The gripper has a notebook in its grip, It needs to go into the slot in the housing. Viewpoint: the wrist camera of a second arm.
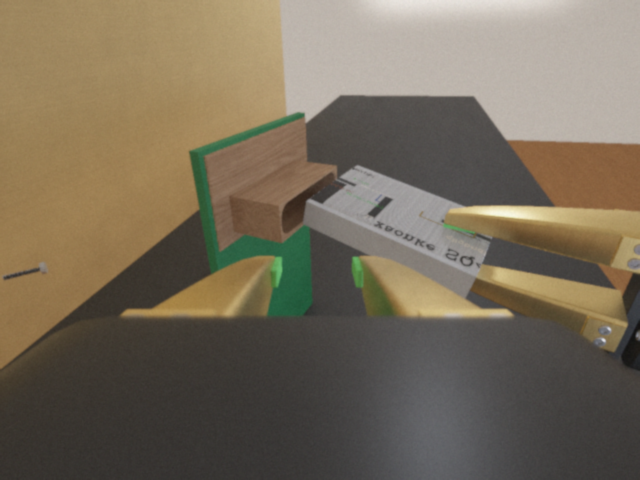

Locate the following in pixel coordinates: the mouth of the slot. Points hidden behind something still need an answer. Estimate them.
(312, 200)
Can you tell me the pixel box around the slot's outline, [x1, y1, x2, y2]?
[282, 172, 335, 233]
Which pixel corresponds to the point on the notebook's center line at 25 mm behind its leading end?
(364, 205)
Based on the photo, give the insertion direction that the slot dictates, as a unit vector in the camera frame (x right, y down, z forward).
[-0.89, -0.19, 0.41]
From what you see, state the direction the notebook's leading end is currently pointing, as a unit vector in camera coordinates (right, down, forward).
[-0.85, -0.40, 0.34]
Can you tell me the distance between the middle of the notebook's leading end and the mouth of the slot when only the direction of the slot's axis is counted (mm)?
6.0
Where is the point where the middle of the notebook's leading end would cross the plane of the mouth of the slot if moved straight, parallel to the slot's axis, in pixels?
(325, 190)
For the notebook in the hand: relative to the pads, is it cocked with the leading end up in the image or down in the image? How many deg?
11° up
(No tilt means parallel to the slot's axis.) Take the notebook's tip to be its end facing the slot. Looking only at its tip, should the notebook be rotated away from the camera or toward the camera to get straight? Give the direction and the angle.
Away from the camera, 3°
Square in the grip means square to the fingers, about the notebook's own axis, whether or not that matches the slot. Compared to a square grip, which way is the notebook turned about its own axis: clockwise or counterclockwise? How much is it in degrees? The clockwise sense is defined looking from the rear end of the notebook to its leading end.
2° counterclockwise
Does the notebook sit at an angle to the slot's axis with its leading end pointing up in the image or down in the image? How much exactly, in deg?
13° up
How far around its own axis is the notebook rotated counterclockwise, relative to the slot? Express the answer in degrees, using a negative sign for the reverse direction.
+2
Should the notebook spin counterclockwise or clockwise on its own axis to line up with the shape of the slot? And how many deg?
2° clockwise
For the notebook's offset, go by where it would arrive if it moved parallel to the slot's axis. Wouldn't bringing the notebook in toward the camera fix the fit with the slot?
Yes
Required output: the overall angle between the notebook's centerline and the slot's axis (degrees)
13
